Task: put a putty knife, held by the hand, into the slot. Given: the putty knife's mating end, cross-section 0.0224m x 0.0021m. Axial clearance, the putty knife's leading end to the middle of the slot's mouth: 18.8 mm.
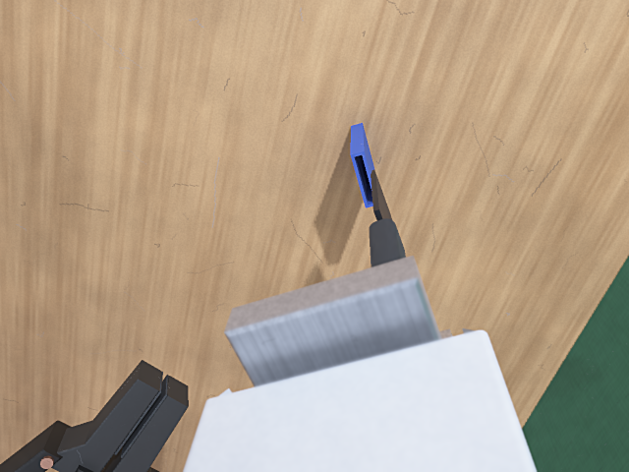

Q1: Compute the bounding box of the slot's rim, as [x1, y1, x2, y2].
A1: [354, 154, 375, 205]

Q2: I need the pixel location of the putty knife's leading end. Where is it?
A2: [381, 191]

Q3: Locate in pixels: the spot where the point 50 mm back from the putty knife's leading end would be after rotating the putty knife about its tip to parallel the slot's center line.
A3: [388, 249]

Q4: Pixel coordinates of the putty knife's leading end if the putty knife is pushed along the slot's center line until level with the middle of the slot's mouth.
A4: [379, 174]

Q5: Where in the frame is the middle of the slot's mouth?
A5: [364, 180]

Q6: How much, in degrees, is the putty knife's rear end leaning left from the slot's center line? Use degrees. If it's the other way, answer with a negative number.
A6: 0.0

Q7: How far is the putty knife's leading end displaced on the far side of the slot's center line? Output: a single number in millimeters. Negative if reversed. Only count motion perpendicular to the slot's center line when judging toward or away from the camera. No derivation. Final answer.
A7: -2.1

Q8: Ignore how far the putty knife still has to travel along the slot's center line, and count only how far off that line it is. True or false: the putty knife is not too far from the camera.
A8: True

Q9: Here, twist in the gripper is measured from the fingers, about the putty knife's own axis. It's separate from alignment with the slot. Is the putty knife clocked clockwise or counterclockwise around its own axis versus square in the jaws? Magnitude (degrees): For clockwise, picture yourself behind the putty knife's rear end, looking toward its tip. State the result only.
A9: Counterclockwise, 0.4°

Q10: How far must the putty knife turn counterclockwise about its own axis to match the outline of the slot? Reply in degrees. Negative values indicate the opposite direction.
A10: -4.5

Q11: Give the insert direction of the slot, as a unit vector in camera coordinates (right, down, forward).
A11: [0.06, -0.46, 0.89]

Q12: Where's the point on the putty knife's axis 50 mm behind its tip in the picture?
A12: [388, 249]
